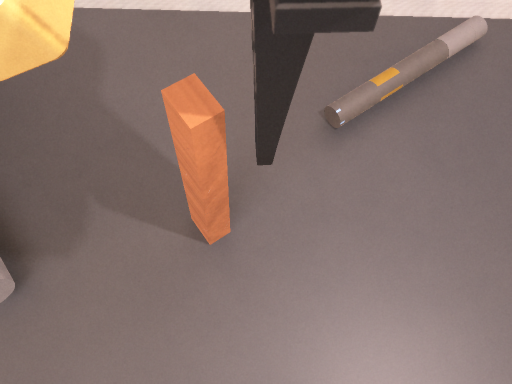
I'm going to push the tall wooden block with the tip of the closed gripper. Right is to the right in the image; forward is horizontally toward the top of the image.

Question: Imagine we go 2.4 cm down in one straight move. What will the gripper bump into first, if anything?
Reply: Nothing
